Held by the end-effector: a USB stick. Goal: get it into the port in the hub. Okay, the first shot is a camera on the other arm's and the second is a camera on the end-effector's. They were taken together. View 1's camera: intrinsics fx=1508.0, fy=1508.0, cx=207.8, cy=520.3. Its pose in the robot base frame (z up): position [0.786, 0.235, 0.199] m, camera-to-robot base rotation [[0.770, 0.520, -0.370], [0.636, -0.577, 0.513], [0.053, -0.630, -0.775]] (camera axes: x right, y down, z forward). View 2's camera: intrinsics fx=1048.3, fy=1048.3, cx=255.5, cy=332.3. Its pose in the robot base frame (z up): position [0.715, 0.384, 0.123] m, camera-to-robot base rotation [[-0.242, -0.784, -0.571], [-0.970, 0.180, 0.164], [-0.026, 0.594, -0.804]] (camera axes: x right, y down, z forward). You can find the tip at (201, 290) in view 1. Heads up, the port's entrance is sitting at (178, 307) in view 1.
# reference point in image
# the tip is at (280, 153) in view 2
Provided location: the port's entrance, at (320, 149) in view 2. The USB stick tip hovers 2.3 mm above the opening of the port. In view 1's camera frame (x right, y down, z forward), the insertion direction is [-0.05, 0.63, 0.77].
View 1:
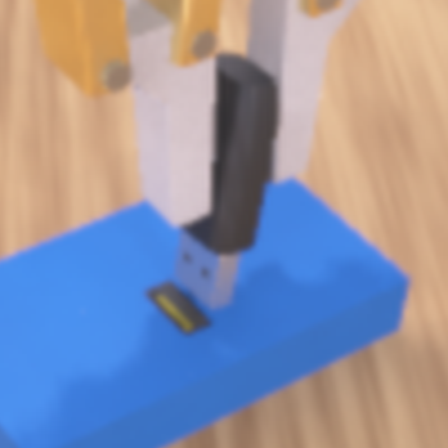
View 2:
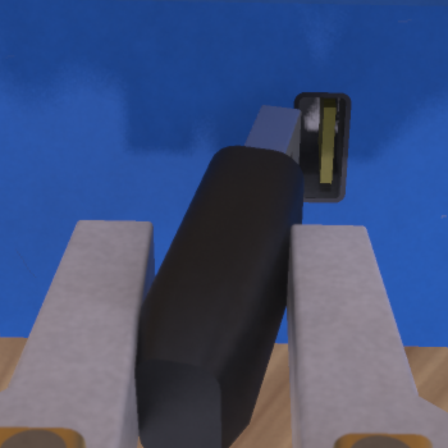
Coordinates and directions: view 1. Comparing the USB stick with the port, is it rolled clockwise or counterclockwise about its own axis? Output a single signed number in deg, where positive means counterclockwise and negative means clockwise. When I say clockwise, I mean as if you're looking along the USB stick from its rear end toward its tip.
-1
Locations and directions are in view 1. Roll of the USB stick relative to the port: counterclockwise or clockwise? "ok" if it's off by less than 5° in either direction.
ok
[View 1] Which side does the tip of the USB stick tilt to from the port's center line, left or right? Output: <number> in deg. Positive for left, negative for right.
6
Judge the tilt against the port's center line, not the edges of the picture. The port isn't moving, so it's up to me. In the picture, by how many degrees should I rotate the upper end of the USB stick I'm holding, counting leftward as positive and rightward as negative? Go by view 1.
6°
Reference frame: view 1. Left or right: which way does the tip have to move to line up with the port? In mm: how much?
left, 4.0 mm
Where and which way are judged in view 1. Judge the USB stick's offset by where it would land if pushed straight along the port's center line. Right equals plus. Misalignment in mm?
4.0 mm
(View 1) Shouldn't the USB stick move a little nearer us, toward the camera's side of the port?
Yes
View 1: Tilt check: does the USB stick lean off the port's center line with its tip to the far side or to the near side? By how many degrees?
near side, 11°
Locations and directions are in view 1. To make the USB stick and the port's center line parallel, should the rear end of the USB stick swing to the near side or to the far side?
near side
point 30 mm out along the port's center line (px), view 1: (184, 172)
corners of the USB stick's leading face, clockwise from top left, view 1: (172, 276), (192, 271), (231, 304), (210, 310)
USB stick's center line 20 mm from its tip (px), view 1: (219, 190)
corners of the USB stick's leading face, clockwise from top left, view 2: (261, 103), (301, 108), (297, 200), (259, 194)
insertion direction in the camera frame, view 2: [0.03, -0.59, 0.80]
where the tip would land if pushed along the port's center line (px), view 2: (280, 144)
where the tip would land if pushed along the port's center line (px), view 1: (200, 299)
